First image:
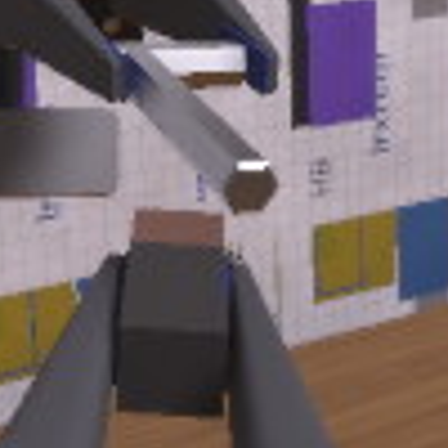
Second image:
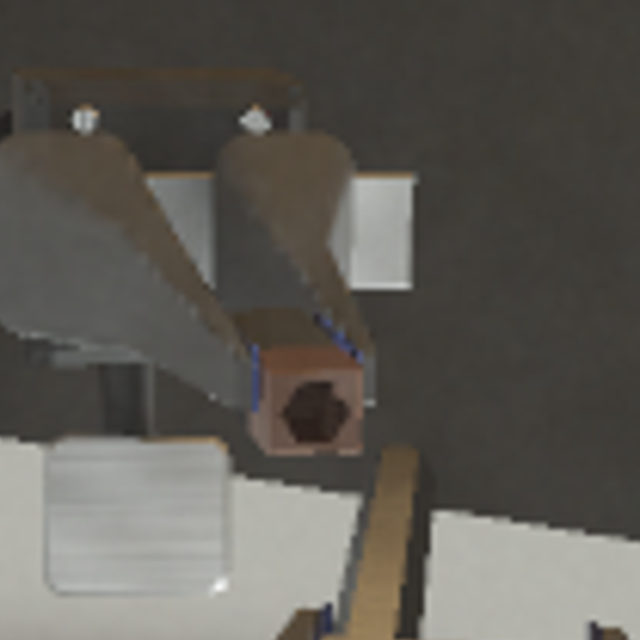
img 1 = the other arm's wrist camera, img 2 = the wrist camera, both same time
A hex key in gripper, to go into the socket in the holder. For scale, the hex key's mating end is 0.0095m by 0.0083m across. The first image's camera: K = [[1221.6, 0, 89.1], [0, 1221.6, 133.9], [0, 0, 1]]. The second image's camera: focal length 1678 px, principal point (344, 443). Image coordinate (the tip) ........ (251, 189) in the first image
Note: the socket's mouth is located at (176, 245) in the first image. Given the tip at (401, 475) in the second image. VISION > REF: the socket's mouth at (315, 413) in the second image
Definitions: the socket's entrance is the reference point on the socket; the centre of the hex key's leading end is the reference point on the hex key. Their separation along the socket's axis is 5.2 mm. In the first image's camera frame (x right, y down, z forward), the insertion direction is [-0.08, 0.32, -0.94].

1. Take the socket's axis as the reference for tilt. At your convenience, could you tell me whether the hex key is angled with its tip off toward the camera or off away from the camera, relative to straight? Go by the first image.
Away
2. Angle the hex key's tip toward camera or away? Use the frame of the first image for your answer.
toward
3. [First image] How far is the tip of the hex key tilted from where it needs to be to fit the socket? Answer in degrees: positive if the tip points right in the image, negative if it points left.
+19°
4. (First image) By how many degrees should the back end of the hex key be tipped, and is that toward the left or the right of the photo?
19°, toward the right.
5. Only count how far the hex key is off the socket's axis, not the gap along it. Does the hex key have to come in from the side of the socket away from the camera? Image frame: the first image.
No
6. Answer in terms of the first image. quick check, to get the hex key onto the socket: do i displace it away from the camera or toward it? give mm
away from the camera, 6.6 mm
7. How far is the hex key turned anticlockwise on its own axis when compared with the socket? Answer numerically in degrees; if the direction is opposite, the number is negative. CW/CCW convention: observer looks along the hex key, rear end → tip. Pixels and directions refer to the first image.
1
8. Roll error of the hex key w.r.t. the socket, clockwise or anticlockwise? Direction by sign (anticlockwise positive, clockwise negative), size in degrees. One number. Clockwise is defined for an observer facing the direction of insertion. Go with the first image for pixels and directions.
1
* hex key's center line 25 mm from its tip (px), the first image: (196, 132)
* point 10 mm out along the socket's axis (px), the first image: (178, 219)
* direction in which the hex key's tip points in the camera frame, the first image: [0.25, 0.34, -0.91]
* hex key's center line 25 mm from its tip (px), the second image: (390, 544)
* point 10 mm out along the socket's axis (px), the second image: (334, 434)
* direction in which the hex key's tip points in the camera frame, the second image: [0.08, -0.31, 0.95]
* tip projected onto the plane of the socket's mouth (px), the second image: (390, 463)
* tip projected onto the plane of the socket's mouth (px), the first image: (253, 202)
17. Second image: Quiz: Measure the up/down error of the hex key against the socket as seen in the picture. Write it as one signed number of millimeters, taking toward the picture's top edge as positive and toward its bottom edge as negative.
-7.9 mm
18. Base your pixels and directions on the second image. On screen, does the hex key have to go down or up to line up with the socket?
Up
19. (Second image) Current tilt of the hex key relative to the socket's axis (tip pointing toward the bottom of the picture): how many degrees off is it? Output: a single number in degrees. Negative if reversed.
-1
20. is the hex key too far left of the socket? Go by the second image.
no
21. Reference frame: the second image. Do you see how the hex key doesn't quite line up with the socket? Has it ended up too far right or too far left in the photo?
It's ended up too far right.
